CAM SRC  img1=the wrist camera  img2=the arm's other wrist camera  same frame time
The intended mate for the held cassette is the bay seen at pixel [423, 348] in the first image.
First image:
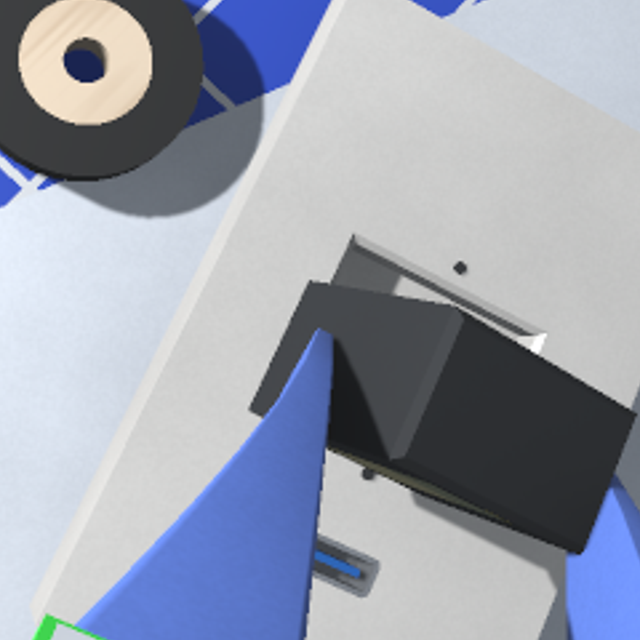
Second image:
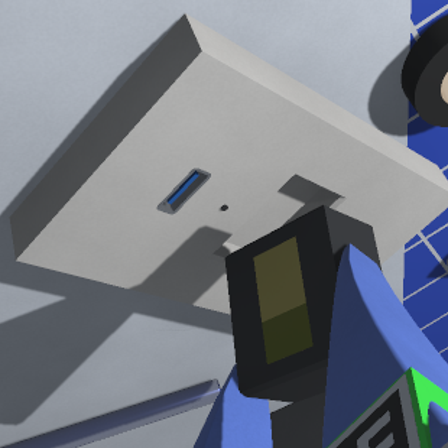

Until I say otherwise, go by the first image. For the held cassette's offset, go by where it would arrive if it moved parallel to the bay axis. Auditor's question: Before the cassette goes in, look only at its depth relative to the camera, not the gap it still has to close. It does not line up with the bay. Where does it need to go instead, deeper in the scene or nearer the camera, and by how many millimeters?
Deeper in the scene, 14 mm

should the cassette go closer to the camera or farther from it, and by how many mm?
farther from the camera, 14 mm

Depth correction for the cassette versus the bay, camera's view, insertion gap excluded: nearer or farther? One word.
farther

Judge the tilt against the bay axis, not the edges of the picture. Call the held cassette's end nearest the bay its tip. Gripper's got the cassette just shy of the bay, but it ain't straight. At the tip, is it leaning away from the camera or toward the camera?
Toward

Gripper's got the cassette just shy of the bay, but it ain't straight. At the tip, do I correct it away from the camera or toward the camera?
Away

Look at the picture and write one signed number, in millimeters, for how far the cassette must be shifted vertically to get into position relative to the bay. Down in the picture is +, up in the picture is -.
-7 mm

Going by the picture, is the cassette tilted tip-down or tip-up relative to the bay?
tip-up

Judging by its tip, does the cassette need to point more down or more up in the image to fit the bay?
down
